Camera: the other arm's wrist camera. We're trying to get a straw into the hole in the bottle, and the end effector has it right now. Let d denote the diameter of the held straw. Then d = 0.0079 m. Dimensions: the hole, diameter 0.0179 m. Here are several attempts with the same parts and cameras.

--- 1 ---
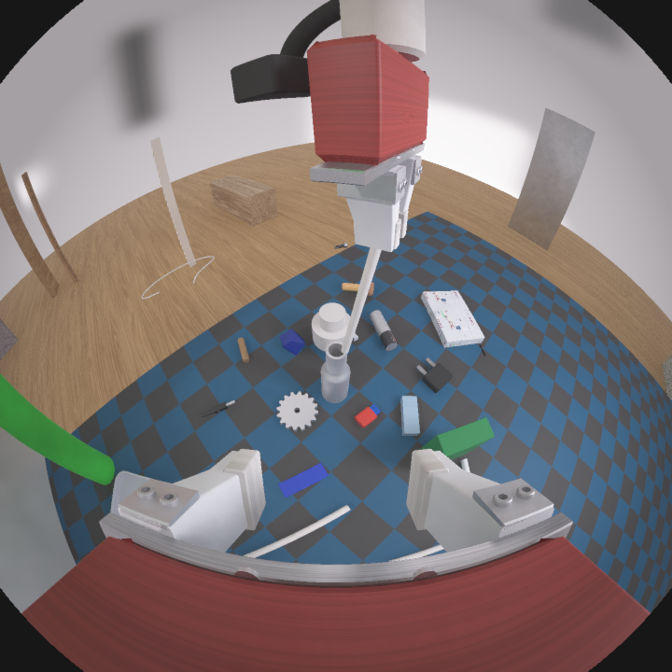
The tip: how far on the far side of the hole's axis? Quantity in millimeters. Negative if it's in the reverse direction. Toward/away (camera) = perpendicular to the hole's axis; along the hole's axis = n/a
-4.4

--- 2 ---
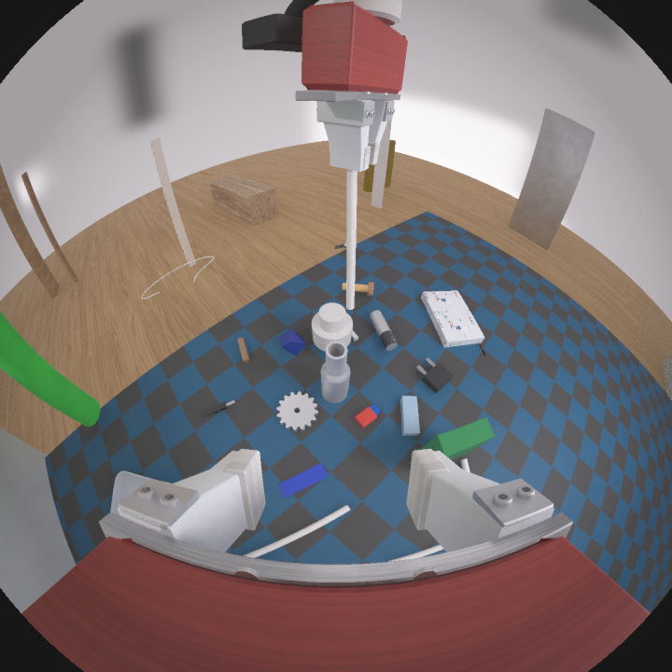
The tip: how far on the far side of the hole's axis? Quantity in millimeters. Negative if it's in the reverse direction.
24.1

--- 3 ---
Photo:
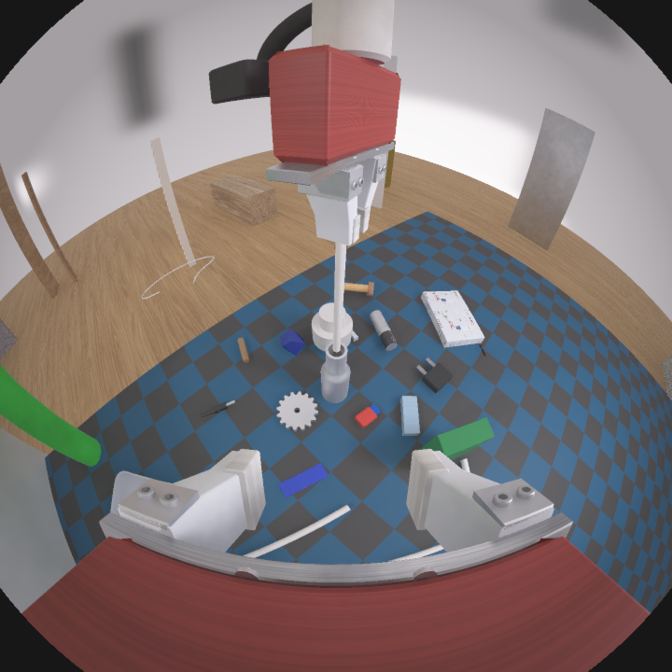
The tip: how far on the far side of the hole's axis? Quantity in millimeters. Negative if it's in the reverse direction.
0.0

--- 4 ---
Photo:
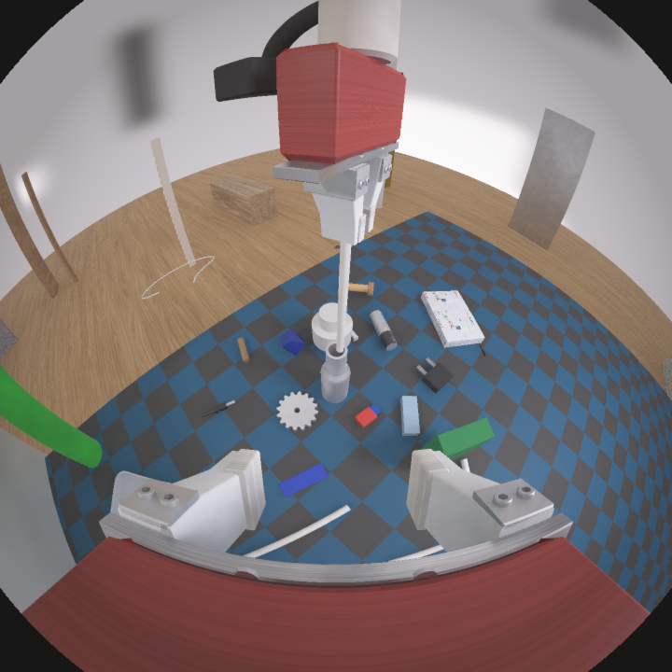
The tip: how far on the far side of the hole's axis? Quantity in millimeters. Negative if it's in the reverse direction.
-0.9

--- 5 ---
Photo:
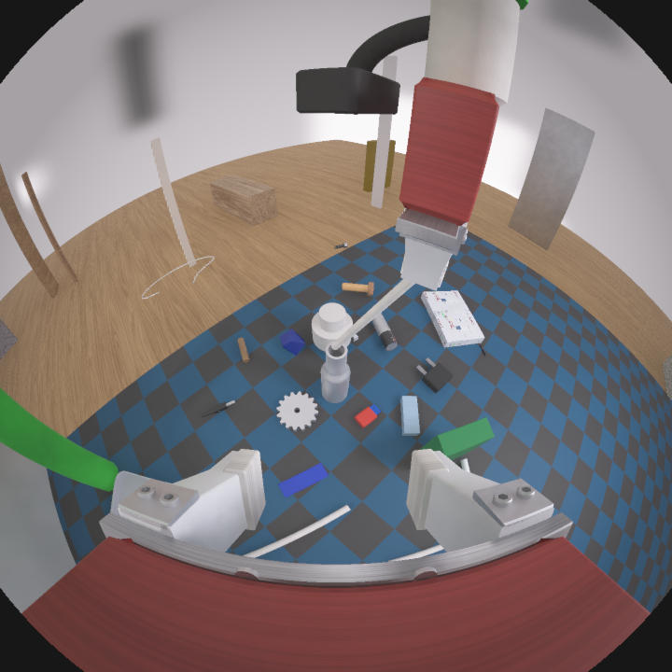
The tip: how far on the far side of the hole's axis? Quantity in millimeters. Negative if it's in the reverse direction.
1.0

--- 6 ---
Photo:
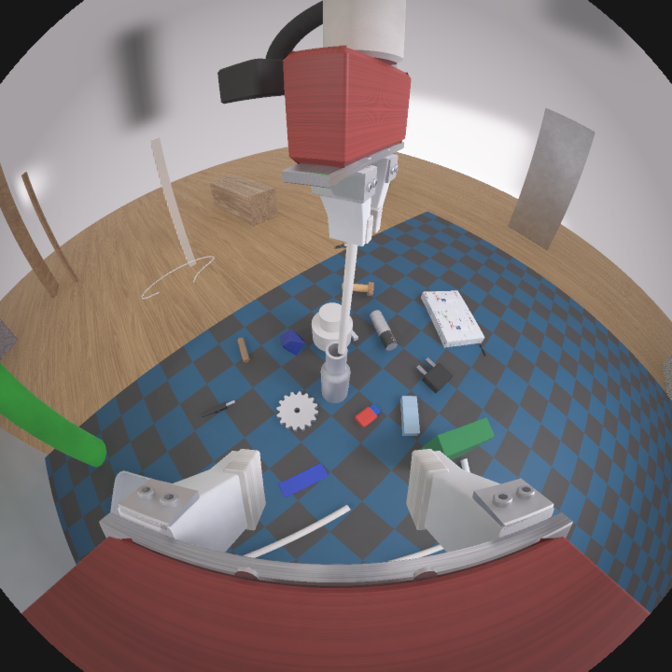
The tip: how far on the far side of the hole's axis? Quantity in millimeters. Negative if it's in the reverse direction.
-2.5
